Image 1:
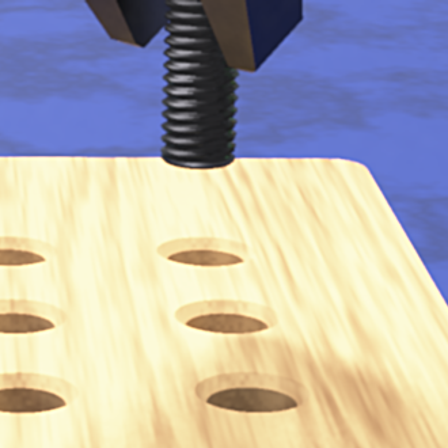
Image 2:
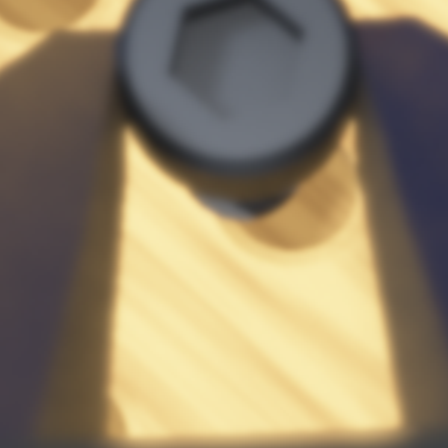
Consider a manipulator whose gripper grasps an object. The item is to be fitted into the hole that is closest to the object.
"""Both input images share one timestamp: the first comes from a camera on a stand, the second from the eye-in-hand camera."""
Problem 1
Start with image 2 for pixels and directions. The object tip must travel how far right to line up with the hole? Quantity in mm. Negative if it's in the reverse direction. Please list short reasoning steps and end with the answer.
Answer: Tip at (241, 158), hole at (291, 181)
Gap along the axis ≈ 20.9 mm
Pushed straight in, it lands at (243, 212)
Its miss has a component of 48.4 px left
Scale that way ≈ 12.17 px/mm
Offset = 48.4 / 12.17 = 4.0 mm
Final answer: +4.0
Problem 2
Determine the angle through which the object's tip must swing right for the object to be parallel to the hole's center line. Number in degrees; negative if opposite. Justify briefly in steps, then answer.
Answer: Tip at (241, 158)
30 mm back along its center line: (236, 55)
If it were straight, that would be at (236, 55)
The difference has a component of 0.0 px right
At about 16.05 px/mm, that's 0.0 / 16.05 = 0.0 mm
Its rear end leans asin(0.0 / 30) = 0° that way
Final answer: 0
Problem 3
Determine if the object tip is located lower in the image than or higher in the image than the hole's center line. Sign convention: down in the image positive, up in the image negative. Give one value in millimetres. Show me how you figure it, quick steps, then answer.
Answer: Tip at (241, 158), hole at (291, 181)
Gap along the axis ≈ 20.9 mm
Pushed straight in, it lands at (243, 212)
Its miss has a component of 30.6 px down in the image
Scale that way ≈ 11.92 px/mm
Offset = 30.6 / 11.92 = 2.6 mm
Final answer: +2.6
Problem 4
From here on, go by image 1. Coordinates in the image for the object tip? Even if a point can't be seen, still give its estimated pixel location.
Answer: (197, 160)
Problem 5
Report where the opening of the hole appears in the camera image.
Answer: (227, 316)
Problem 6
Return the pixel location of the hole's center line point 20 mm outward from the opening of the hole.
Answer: (233, 169)
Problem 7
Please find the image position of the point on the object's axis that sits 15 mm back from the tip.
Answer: (201, 45)
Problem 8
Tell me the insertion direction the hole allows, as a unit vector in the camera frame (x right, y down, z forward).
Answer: [-0.03, 0.92, 0.39]
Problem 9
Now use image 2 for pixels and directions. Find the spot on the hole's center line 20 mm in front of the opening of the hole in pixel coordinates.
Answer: (294, 126)
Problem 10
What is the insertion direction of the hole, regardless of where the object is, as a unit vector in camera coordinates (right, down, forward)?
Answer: [0.04, 0.31, 0.95]
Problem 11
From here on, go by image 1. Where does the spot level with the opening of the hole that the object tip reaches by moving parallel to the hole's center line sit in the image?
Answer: (192, 313)
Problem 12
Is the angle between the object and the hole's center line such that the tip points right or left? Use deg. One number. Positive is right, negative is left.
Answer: 0
